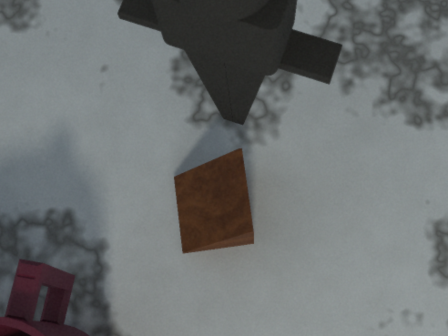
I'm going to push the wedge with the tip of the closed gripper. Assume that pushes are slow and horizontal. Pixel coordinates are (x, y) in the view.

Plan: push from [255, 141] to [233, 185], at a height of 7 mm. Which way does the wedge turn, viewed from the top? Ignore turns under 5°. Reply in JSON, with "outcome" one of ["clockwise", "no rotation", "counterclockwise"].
{"outcome": "no rotation"}

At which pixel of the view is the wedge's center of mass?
[222, 203]

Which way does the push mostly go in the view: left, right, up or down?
down
